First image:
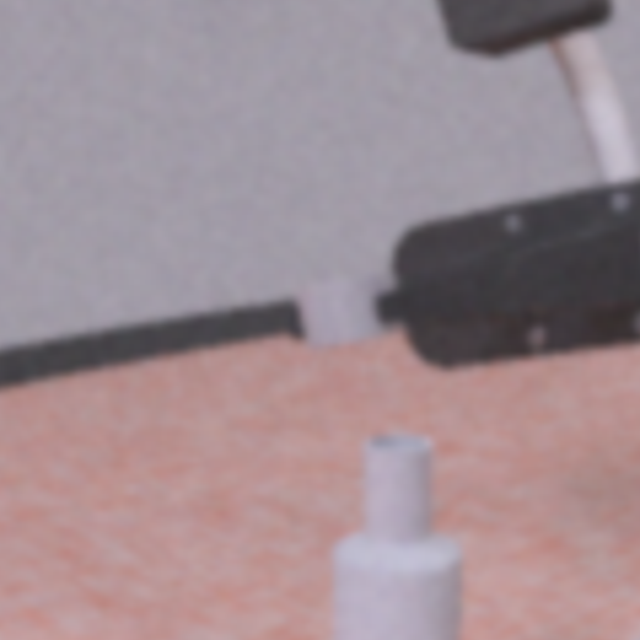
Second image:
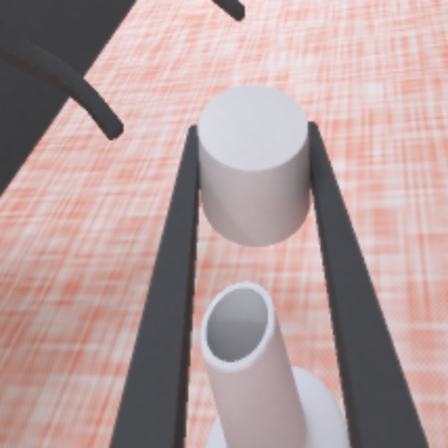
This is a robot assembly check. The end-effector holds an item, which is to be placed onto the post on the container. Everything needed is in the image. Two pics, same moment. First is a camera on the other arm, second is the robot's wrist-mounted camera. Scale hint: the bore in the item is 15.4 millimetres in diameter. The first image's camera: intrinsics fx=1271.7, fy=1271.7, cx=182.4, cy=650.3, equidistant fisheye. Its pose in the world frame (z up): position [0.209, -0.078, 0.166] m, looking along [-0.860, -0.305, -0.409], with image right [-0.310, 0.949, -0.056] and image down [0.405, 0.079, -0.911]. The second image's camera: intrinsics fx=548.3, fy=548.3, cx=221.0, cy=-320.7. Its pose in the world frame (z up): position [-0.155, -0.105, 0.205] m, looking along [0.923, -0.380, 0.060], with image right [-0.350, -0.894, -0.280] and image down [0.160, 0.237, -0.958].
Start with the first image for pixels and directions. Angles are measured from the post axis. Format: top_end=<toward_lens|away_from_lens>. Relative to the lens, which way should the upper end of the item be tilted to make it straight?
top_end=toward_lens

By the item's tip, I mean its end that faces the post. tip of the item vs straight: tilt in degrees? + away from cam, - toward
-9°

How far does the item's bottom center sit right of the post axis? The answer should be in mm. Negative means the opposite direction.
-8.2

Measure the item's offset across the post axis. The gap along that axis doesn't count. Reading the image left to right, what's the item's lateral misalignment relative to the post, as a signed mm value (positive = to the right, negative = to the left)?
-8.2 mm

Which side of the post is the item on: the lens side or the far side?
the far side

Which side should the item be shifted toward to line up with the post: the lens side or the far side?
the lens side

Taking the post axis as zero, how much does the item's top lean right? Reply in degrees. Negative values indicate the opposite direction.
-11
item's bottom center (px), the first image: [357, 340]
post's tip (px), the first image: [398, 442]
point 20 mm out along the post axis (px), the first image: [397, 347]
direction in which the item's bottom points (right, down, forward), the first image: [0.22, 0.95, 0.23]
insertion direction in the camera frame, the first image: [0.06, 0.91, 0.41]
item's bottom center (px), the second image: [255, 193]
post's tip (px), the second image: [237, 322]
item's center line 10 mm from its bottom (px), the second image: [253, 138]
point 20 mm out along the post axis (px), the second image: [206, 211]
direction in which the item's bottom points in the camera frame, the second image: [0.04, 1.00, -0.03]
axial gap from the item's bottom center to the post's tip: 20.6 mm
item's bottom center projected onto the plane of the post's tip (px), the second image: [287, 307]
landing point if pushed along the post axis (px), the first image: [358, 436]
